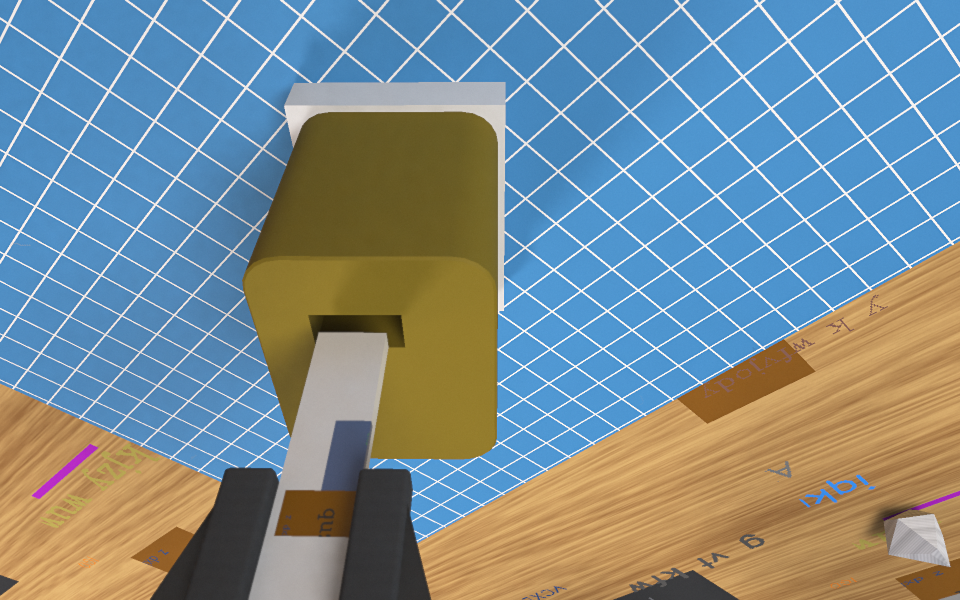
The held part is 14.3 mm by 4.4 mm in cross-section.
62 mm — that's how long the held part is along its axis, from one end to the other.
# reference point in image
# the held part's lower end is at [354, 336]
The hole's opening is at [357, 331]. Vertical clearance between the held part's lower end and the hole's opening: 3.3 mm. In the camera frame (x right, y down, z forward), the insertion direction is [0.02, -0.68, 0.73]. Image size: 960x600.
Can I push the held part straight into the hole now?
Yes. It's lined up and straight, so push it straight in.
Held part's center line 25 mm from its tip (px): [334, 432]
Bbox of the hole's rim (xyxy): [308, 314, 405, 347]
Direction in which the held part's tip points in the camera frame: [0.03, -0.68, 0.73]
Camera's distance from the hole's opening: 16.3 cm
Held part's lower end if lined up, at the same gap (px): [355, 342]
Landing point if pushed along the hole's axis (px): [356, 325]
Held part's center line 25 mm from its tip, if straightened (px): [335, 431]
